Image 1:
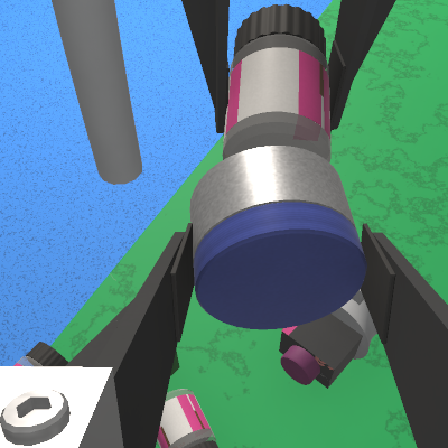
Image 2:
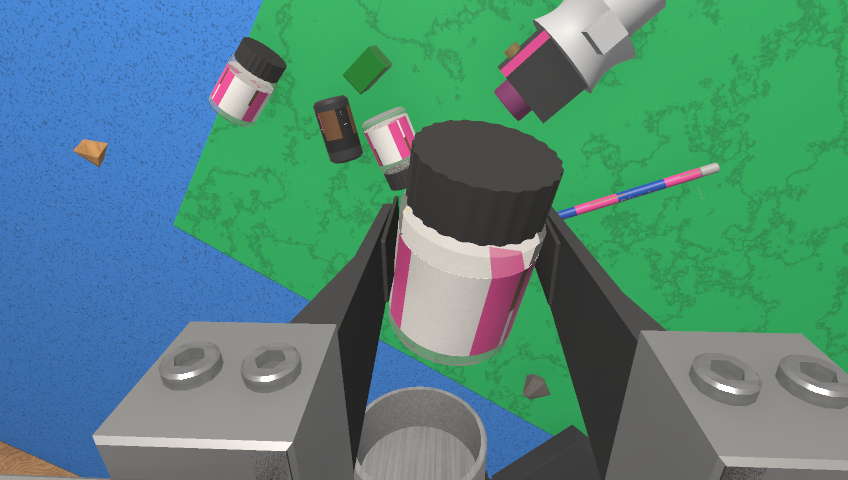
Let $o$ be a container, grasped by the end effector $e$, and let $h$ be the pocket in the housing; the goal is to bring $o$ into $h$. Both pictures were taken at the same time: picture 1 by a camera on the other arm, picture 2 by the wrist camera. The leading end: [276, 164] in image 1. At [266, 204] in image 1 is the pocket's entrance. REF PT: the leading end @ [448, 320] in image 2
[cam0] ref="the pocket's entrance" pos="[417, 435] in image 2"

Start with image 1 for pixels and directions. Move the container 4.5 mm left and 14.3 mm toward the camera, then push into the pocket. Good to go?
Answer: Not yet. Tilt the container's back end 11° left and 9° away from the camera, pivoting on its leading end. Then make that move, and push it straight in.
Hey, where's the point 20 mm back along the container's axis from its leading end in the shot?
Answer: [277, 111]
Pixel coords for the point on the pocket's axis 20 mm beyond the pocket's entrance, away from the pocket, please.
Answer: [256, 148]
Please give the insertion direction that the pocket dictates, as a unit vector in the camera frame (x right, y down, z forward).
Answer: [0.10, 0.80, -0.59]
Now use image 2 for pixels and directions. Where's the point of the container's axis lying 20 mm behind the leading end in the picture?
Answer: [461, 262]
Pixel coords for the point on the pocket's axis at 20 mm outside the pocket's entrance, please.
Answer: [416, 376]
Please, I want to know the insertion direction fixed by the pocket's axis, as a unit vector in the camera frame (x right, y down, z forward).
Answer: [0.01, 0.90, 0.43]
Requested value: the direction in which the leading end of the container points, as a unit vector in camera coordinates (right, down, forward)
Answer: [-0.13, 0.79, 0.60]
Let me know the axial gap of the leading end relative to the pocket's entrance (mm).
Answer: 27.7
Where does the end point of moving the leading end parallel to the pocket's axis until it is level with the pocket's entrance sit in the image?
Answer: [447, 399]
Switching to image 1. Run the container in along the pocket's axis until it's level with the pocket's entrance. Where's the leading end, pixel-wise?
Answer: [291, 237]
